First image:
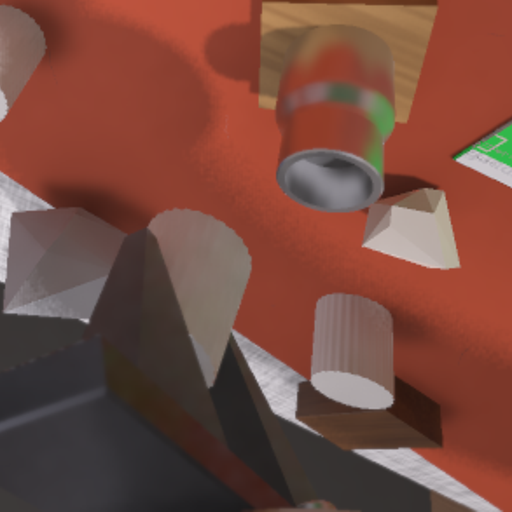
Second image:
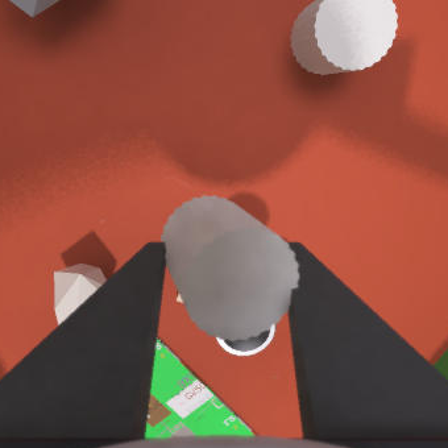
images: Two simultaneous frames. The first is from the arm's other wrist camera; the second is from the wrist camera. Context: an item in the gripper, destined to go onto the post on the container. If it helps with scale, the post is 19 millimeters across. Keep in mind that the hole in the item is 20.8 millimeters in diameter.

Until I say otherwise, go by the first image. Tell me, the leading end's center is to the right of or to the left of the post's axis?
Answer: Left
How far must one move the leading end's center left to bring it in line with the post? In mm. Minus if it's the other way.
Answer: -23.3
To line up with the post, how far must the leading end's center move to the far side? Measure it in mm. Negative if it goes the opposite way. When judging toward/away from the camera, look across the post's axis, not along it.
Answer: -24.7
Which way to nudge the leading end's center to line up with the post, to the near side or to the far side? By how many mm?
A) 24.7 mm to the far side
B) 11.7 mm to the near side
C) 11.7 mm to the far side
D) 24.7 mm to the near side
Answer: D
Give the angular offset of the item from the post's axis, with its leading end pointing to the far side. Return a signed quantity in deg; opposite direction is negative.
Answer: 11
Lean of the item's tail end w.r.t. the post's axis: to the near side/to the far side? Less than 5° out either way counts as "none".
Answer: Near side
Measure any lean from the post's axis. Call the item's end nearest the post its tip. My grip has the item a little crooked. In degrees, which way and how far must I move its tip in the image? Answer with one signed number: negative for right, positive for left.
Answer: 6°
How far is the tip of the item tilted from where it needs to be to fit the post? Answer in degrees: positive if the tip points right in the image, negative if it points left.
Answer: +6°
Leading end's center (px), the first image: [197, 249]
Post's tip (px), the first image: [327, 183]
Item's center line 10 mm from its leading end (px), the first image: [183, 280]
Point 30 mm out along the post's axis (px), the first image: [317, 322]
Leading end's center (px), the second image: [206, 240]
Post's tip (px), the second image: [245, 329]
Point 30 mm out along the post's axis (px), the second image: [262, 398]
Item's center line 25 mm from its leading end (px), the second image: [236, 277]
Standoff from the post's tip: 6.9 mm
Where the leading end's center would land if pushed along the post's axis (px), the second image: [205, 232]
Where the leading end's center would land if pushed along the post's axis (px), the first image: [202, 226]
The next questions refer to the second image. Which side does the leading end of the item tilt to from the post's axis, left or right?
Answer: Left
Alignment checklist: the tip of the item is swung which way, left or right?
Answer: left
